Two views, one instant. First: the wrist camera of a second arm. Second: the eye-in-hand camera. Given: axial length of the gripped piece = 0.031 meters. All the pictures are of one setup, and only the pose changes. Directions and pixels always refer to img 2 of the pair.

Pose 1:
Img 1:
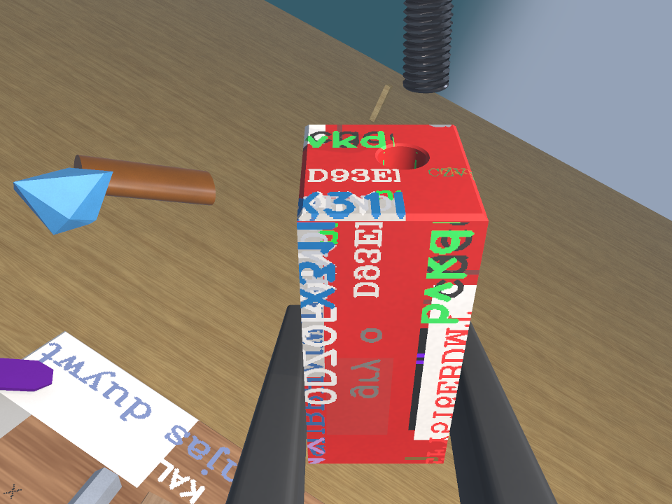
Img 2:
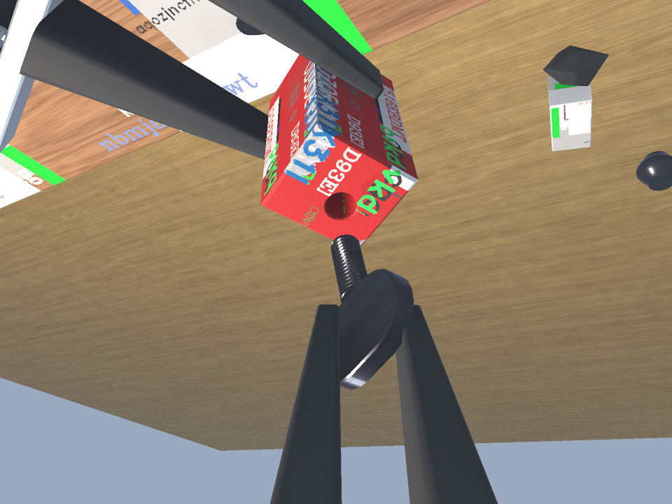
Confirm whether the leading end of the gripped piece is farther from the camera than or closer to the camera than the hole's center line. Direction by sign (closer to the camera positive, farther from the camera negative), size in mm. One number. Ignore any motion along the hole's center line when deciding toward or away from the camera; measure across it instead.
-3.3

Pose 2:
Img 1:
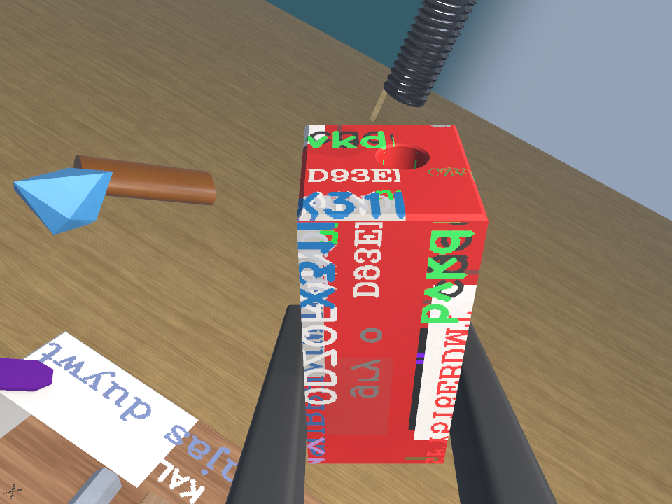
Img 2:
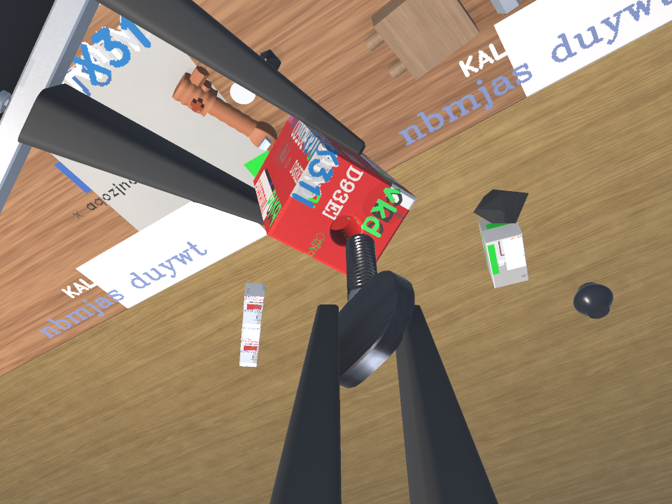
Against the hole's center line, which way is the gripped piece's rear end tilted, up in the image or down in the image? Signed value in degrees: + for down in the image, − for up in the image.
+19
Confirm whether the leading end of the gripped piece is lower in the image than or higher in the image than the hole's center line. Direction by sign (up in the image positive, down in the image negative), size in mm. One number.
-0.4

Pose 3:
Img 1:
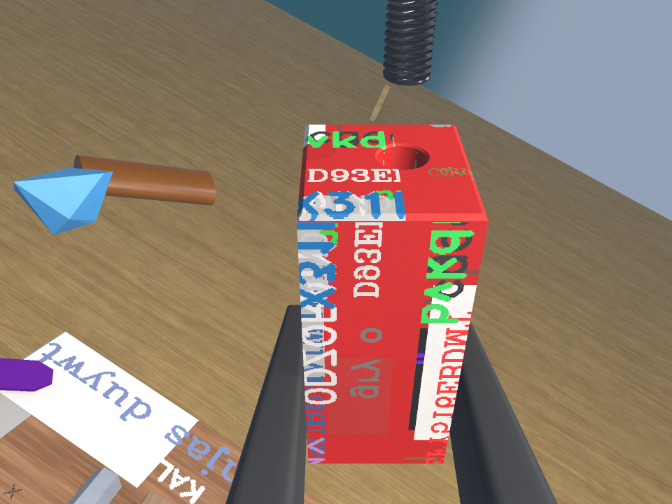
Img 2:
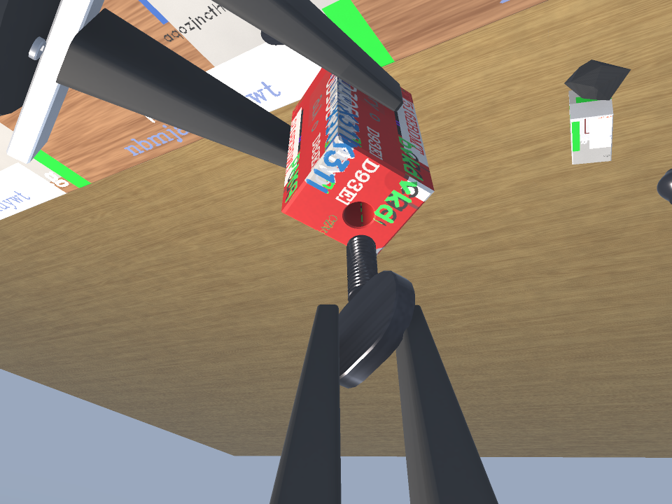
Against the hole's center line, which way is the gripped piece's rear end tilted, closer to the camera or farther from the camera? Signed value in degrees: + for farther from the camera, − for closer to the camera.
0
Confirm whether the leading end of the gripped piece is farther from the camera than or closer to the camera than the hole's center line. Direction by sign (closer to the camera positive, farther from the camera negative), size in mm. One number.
+0.3

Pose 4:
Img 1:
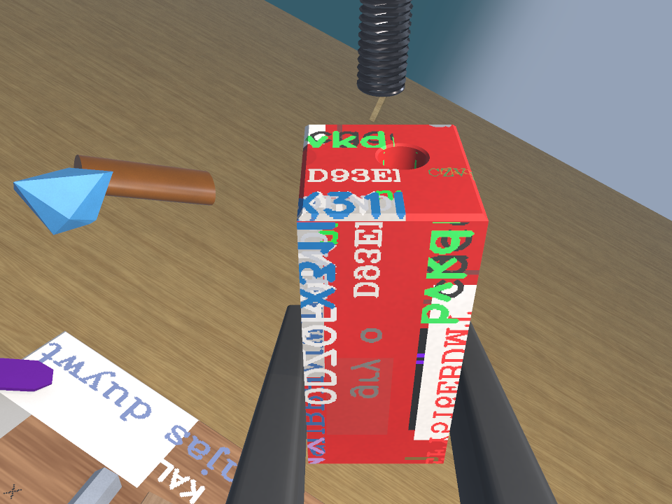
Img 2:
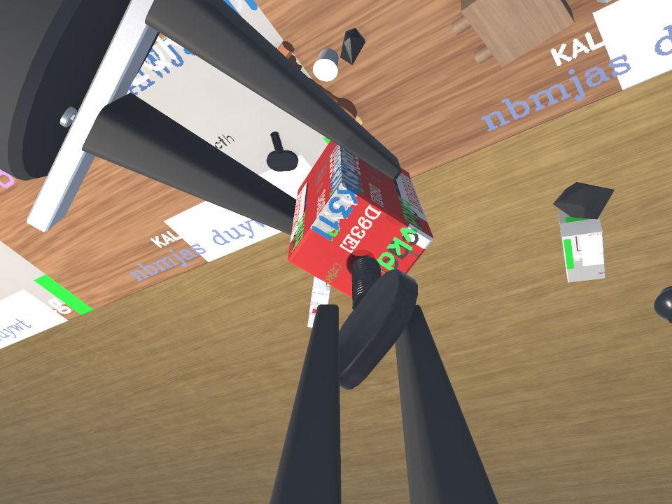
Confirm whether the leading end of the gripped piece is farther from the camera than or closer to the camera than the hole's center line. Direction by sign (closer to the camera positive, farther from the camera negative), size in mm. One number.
+3.9
